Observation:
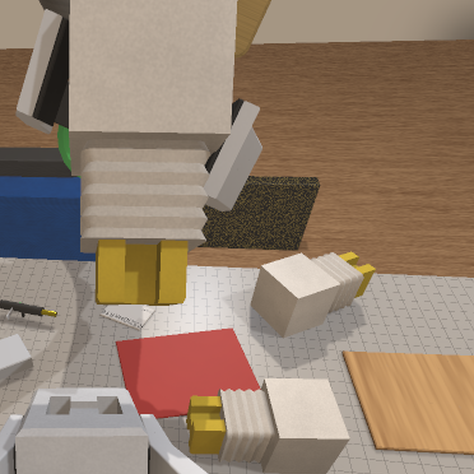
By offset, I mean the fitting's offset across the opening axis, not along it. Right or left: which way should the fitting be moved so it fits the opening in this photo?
left
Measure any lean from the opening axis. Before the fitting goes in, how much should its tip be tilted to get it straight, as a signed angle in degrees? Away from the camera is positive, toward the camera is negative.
+4°
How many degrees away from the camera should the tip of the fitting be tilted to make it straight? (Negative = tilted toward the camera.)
4°
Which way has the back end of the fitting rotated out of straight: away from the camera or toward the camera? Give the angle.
Away from the camera, 4°
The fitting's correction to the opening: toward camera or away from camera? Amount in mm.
Away from camera, 10.0 mm.
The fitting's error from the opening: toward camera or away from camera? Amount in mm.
Toward camera, 10.0 mm.
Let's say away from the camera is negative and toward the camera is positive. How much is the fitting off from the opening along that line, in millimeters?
+10.0 mm
